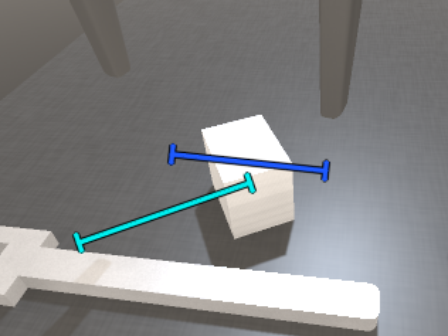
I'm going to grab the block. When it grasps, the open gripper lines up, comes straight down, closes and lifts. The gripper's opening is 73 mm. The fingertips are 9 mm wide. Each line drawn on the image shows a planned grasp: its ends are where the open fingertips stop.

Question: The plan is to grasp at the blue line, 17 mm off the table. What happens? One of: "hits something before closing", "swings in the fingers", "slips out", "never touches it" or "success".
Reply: success
